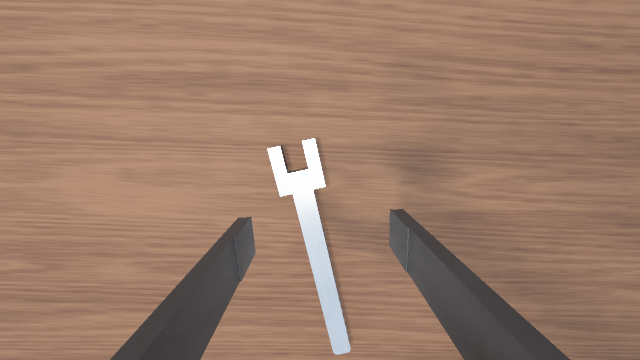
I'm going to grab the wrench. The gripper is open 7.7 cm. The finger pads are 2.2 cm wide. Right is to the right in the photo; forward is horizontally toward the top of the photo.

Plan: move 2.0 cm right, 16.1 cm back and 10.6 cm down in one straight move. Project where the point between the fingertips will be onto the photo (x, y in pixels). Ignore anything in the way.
(336, 316)

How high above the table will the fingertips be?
-0.9 cm

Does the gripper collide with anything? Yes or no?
Yes

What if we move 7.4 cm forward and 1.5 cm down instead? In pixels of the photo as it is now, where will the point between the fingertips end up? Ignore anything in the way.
(321, 96)

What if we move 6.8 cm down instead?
(319, 196)

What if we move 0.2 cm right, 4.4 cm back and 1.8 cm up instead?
(326, 323)

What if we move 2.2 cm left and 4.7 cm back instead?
(285, 302)

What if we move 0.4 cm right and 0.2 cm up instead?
(328, 232)

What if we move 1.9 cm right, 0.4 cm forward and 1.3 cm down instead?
(351, 215)

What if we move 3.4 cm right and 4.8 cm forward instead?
(386, 146)

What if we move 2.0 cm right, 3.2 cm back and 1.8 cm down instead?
(350, 263)
